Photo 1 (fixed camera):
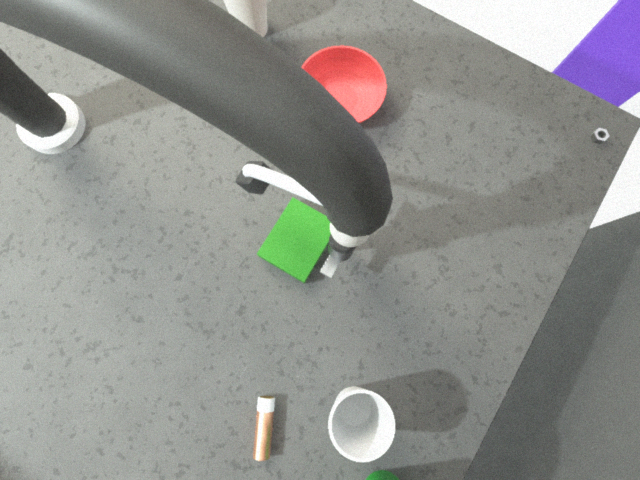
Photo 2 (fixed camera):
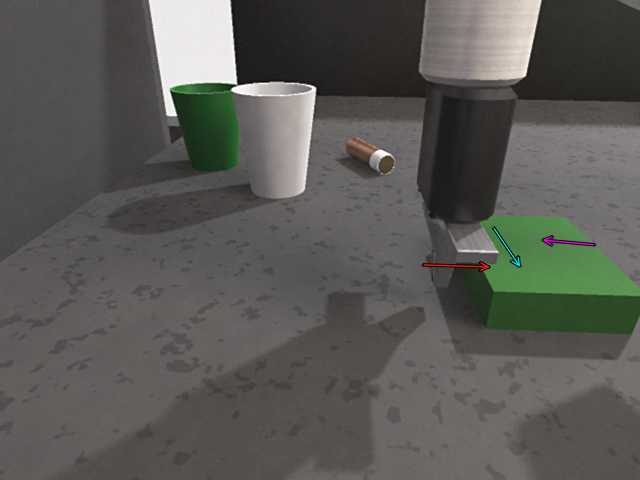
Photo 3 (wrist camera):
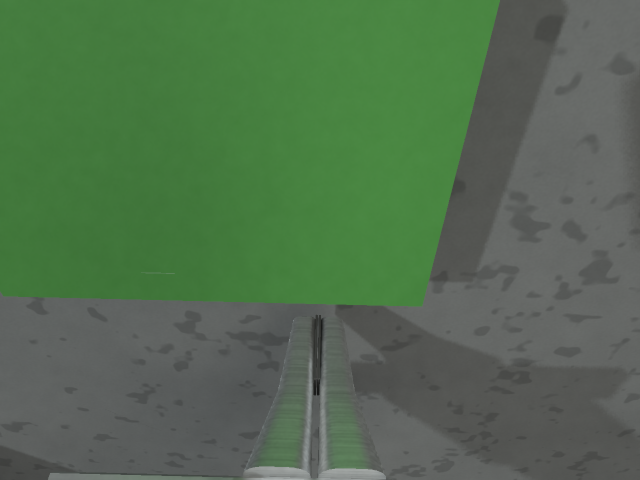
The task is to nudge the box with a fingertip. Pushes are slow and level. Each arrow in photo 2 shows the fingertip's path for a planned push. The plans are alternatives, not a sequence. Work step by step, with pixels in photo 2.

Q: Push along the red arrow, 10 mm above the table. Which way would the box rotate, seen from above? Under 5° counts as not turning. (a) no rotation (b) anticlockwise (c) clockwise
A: Center of mass: (530, 266)
Path: (423, 264) to (488, 266)
The line of the push goes through the center of mass.
That leaves almost no lever to turn it.
Answer: a

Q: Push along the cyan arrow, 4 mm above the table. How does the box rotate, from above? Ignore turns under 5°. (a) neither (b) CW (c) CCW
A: Center of mass: (530, 266)
Path: (493, 228) to (519, 265)
The line of the push goes through the center of mass.
That leaves almost no lever to turn it.
Answer: a
